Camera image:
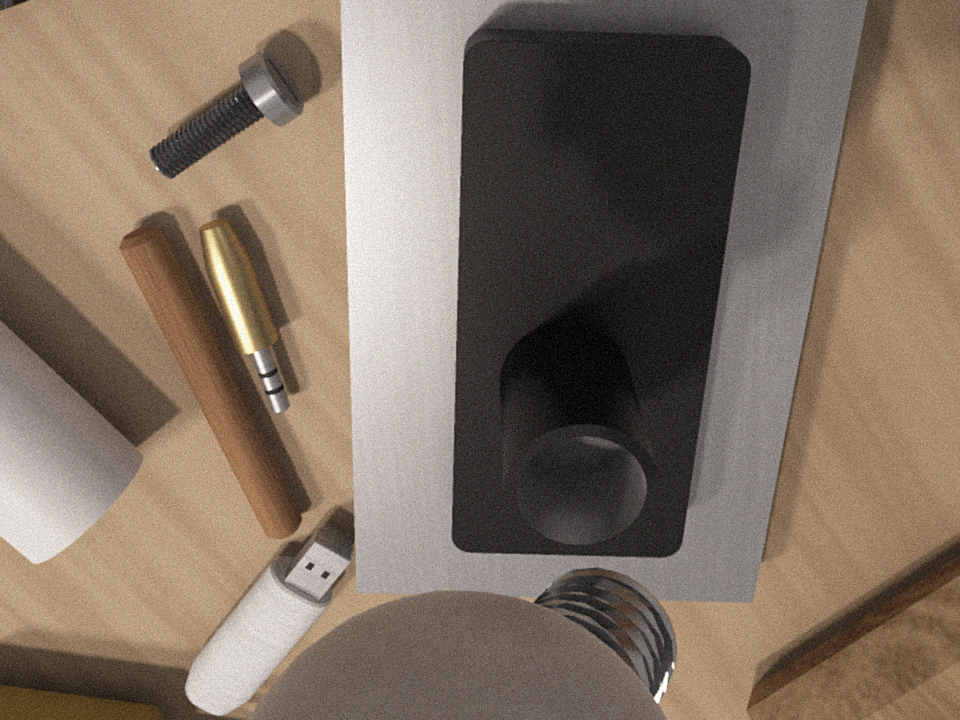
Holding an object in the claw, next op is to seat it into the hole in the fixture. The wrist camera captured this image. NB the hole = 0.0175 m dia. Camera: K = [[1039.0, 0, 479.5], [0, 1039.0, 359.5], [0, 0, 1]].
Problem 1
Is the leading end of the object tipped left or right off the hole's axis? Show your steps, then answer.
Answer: Leading end at (604, 638)
10 mm back along its center line: (575, 676)
If it were straight, that would be at (615, 705)
The difference has a component of 34.4 px left
At about 9.85 px/mm, that's 34.4 / 9.85 = 3.5 mm
Its tail end leans asin(3.5 / 10) = 20° that way, so its leading end points right
Answer: Right

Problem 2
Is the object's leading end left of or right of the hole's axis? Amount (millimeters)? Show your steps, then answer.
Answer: Leading end at (604, 638), hole at (581, 492)
Gap along the axis ≈ 28.8 mm
Pushed straight in, it lands at (581, 491)
Its miss has a component of 0.1 px right
Scale that way ≈ 7.42 px/mm
Offset = 0.1 / 7.42 = 0.0 mm
Answer: 0.0 mm

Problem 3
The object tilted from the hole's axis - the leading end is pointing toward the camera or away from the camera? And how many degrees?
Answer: Away, 21°
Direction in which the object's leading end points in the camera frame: [0.40, -0.15, 0.90]
